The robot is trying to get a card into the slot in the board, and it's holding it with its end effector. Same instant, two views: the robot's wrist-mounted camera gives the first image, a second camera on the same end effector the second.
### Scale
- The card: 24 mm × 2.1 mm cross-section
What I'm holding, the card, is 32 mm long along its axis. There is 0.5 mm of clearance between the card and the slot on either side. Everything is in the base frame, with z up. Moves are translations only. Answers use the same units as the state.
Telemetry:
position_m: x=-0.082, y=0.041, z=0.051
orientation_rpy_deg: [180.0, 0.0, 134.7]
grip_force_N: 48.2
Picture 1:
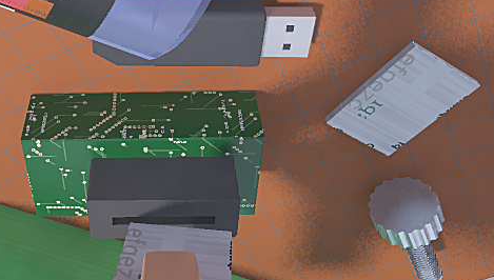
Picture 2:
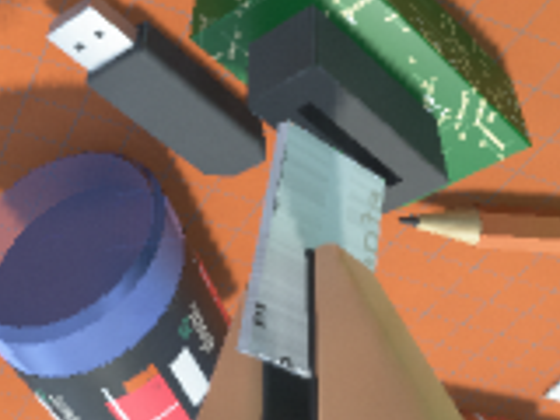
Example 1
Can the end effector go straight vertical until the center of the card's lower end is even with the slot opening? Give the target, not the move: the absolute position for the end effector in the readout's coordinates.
x=-0.082, y=0.041, z=0.048
